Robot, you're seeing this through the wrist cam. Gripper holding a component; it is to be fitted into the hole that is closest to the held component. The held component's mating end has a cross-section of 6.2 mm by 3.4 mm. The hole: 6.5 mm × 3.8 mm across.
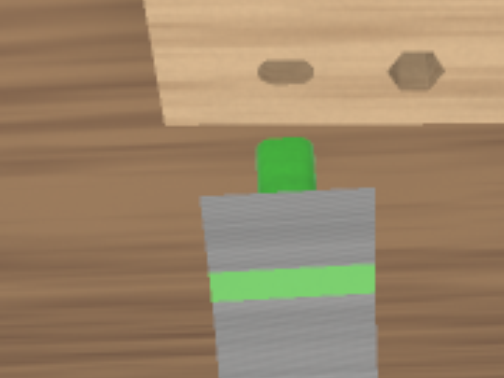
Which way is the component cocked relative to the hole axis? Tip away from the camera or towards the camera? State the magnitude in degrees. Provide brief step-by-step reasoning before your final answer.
If it were straight, the component would be seen about 46° from end-on
It's seen about 51° from end-on
Its rear end leans 51 - 46 = 5° away from the camera, so its tip points towards the camera
Answer: Towards, 5°
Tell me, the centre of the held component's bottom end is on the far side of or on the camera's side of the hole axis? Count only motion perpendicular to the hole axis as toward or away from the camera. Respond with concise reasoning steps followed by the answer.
Tip at (284, 147), hole at (285, 72)
Gap along the axis ≈ 13.4 mm
Pushed straight in, it lands at (286, 62)
Its miss has a component of 9.4 px towards the camera
Scale that way ≈ 6.68 px/mm
Offset = 9.4 / 6.68 = 1.4 mm
Answer: Camera's side
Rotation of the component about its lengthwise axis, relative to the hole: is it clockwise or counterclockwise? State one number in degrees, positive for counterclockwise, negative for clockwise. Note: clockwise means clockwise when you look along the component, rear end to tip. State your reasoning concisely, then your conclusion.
Across its tip, its midline runs from (256, 149) to (313, 146)
Matched to the hole, that would run from (256, 149) to (313, 146)
So it's rolled about 0°
Answer: 0
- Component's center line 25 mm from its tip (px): (296, 352)
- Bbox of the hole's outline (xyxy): [257, 59, 313, 84]
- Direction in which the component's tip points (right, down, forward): [-0.06, -0.86, 0.50]
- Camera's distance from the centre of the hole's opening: 12.8 cm
